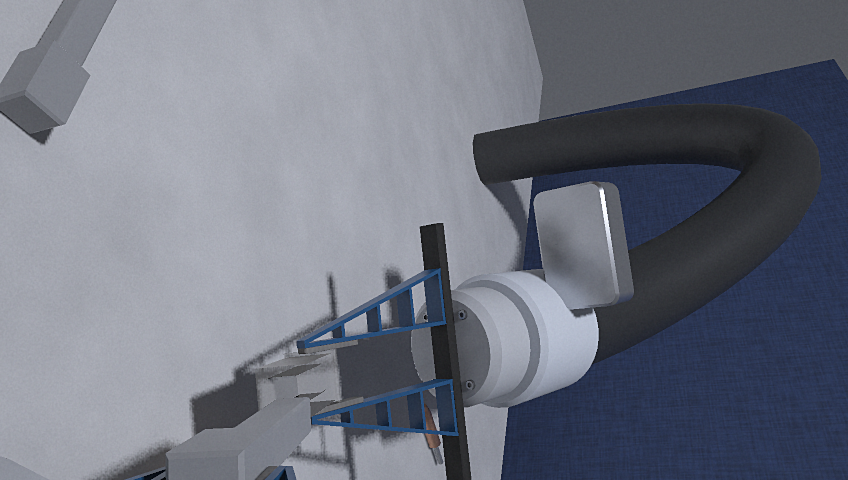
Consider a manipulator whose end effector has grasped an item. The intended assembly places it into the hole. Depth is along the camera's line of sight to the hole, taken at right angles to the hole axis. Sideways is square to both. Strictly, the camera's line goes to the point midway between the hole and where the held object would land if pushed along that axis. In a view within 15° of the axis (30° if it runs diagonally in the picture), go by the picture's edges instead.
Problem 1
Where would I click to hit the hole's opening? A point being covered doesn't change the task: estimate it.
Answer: [282, 393]

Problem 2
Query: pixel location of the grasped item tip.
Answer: [293, 415]

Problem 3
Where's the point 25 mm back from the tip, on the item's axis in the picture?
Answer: [273, 432]

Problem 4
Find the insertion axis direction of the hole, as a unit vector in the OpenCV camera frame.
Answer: [0.13, 0.06, 0.99]

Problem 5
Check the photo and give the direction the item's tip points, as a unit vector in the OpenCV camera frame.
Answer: [0.02, 0.07, 1.00]

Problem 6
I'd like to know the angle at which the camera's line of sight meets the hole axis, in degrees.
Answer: 21.2

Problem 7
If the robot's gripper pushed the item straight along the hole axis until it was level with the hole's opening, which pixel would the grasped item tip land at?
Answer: [318, 399]

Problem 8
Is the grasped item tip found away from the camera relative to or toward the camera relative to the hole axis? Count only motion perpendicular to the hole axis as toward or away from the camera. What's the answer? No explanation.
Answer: Toward

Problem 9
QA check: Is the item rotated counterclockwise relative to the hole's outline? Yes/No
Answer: No

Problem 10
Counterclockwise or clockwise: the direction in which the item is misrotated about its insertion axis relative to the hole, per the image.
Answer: clockwise

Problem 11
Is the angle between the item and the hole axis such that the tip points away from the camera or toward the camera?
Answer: Away

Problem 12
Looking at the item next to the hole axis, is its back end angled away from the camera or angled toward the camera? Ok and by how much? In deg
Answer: 5.8 degrees toward

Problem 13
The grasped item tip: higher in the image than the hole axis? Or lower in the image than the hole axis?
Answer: Lower

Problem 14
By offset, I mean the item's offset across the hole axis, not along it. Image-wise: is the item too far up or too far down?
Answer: Too far down

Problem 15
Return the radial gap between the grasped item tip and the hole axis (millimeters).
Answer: 13.5
